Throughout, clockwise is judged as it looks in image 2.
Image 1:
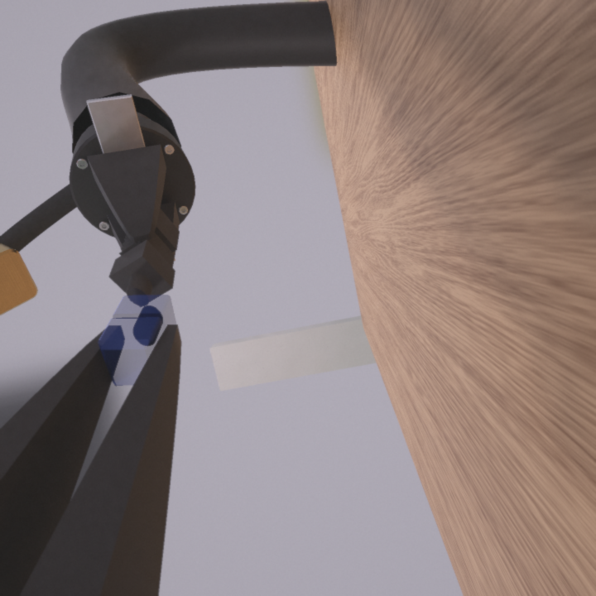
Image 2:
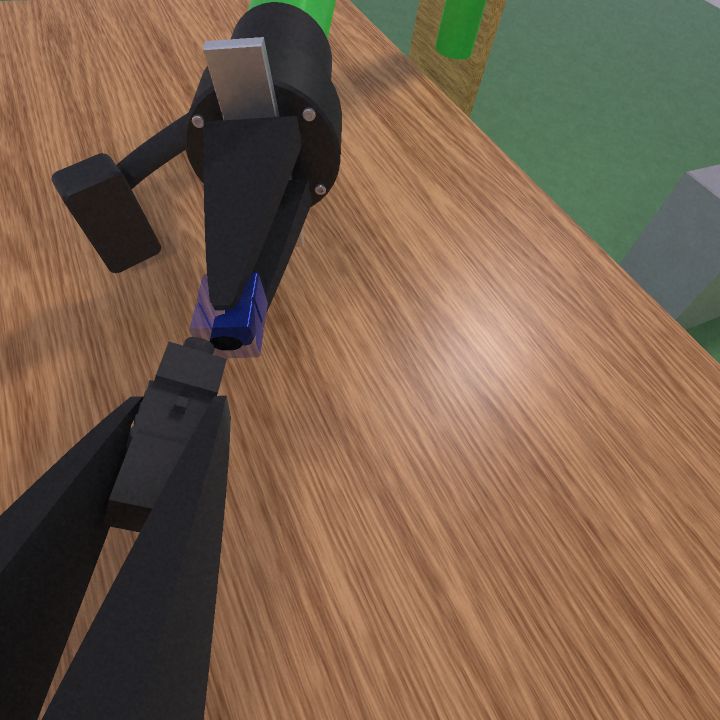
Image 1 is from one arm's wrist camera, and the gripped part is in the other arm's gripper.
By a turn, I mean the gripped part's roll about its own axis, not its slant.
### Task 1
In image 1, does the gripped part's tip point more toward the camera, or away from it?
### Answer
Toward

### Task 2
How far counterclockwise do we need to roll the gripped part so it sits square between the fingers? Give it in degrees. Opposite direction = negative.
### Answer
25
